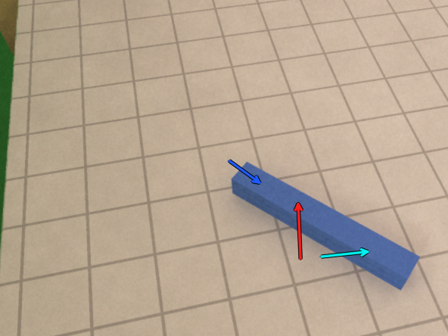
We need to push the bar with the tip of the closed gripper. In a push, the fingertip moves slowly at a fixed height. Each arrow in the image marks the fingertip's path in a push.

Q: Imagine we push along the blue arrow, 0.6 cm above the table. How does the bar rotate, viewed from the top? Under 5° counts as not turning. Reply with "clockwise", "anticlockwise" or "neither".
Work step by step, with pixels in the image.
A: The push goes from (229, 161) to (259, 182).
In the image, it goes mostly right.
The center of mass is at (320, 222).
The push's line passes through the center of mass.
Pushing right, through the center of mass, slides it with almost no turn.
Answer: neither
